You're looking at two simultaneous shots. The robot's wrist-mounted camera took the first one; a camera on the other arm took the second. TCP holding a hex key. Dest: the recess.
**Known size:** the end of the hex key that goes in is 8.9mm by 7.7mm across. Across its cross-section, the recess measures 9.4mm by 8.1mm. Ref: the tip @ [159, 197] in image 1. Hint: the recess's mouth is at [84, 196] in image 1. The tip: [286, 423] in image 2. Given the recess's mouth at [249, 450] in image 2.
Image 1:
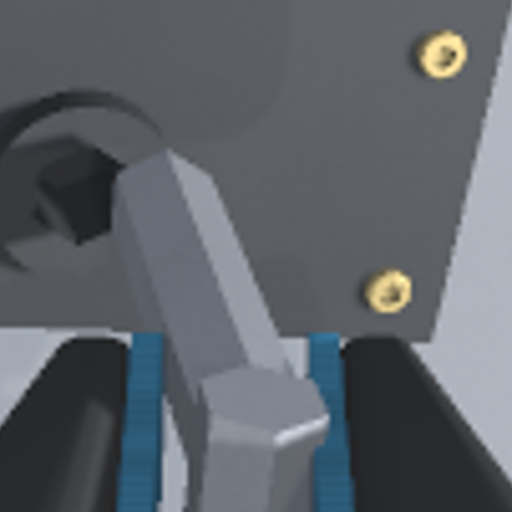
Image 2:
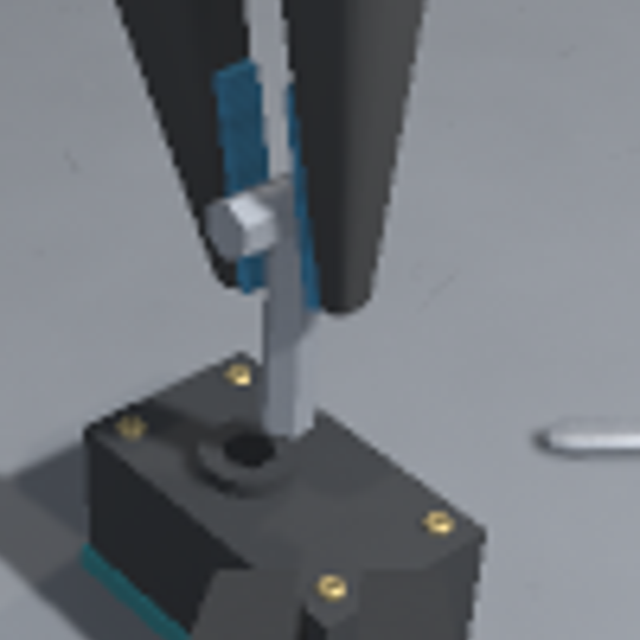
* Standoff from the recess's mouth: 6.6 mm
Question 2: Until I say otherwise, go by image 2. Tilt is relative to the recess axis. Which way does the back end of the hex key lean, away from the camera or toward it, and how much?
Away from the camera, 2 degrees.
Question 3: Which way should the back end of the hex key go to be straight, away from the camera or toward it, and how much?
Toward the camera, 2 degrees.
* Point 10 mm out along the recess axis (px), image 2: [250, 400]
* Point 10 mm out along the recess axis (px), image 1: [104, 253]
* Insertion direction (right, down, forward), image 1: [-0.21, -0.53, 0.82]
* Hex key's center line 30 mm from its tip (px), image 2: [295, 257]
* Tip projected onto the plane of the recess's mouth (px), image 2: [285, 456]
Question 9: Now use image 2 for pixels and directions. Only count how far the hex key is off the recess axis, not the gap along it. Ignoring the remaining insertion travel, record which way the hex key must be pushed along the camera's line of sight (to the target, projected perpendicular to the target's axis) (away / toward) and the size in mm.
Away, 1.1 mm
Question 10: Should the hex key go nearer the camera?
No
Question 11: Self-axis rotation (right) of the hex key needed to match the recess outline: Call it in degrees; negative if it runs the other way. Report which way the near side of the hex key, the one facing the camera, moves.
-3
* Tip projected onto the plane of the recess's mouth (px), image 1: [145, 161]
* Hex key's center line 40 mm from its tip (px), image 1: [257, 461]
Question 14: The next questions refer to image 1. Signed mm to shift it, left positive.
5.7 mm
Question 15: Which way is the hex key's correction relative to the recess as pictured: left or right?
Left
